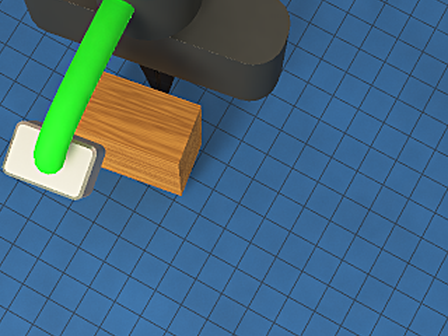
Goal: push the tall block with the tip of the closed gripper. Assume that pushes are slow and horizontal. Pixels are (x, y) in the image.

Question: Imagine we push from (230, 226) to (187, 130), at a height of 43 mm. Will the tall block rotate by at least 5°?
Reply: Yes.

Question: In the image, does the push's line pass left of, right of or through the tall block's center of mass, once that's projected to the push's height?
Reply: Right of it

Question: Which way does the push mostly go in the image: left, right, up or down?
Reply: up
